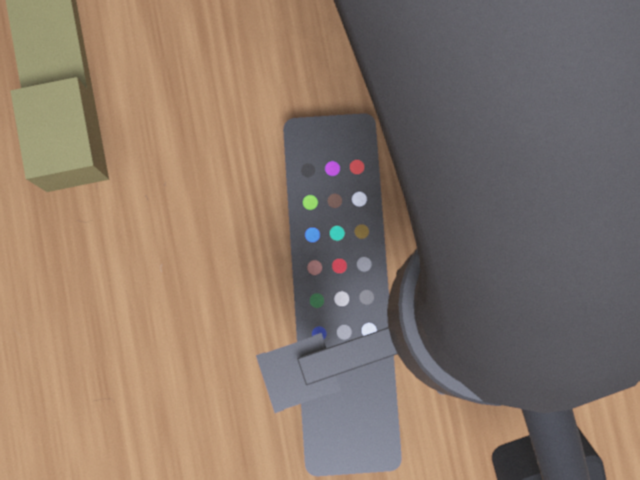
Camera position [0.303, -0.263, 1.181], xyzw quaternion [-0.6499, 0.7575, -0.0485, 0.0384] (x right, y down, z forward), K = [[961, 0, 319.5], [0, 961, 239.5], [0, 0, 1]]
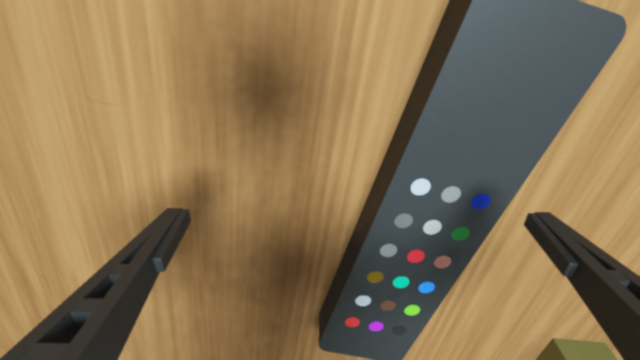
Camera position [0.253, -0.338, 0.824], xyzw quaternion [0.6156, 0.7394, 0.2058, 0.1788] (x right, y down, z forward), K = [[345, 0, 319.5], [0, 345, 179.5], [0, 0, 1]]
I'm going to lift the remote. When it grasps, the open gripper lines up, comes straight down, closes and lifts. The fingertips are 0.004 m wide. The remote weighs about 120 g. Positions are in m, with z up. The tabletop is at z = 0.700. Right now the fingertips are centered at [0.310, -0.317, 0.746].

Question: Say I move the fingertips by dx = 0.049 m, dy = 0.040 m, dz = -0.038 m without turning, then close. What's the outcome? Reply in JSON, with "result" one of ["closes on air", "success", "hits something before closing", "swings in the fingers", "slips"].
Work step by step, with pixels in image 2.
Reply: Open fingertips: [307, 260] and [513, 263]
Their height above the table: 0.007 m
Way in: clear.
The fingers overlap it by 0.011 m from their tips.
Width at the pads: 0.047 m
Once gripped, the pads press on it about 10° from head-on.
Weight: about 120 g
Center of mass: [422, 220], 0.027 m horizontally from the middle of where it's gripped
The pads can hold that.
Answer: {"result": "success"}

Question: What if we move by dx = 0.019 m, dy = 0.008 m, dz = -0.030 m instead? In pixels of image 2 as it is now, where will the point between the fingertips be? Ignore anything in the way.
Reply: [360, 209]

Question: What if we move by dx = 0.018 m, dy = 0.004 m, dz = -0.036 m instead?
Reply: [350, 197]

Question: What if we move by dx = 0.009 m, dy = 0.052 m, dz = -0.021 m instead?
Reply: [485, 219]
